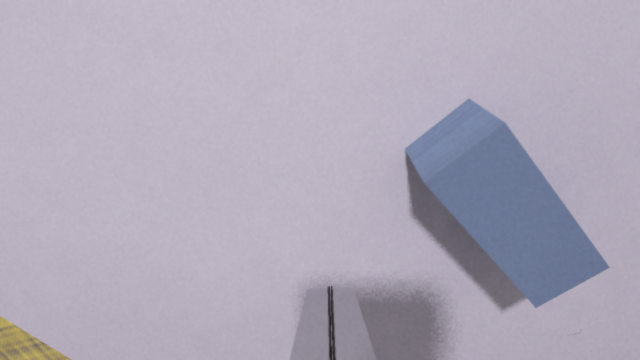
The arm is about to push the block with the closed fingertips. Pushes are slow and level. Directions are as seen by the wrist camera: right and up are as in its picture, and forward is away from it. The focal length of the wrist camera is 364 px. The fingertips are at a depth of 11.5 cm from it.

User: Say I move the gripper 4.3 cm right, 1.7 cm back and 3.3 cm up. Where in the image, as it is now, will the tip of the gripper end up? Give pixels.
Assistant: [490, 190]

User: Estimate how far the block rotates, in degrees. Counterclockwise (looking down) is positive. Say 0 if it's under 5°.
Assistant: -31

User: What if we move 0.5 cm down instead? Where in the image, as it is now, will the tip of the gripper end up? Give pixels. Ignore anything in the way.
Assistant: [330, 310]
